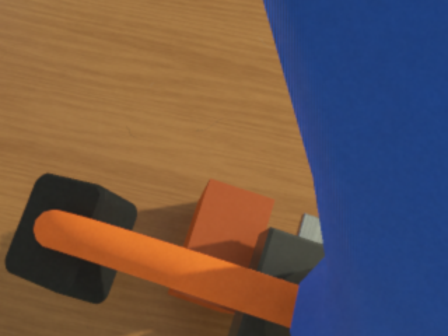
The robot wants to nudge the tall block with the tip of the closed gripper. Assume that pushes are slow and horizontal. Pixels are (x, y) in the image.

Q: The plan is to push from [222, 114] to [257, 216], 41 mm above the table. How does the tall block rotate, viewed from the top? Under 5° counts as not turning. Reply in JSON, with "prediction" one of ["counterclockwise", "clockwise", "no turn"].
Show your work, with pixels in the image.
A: In the image, it goes mostly down.
The center of mass is at [216, 251].
The push's line passes right of the center of mass.
Pushing down, right of the center of mass, turns it clockwise.
Answer: {"prediction": "clockwise"}
